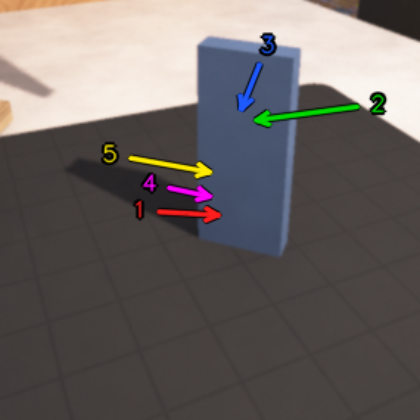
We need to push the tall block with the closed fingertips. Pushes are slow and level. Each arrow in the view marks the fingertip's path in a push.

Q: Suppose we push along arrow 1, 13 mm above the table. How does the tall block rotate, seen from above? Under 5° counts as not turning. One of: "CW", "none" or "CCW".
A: none
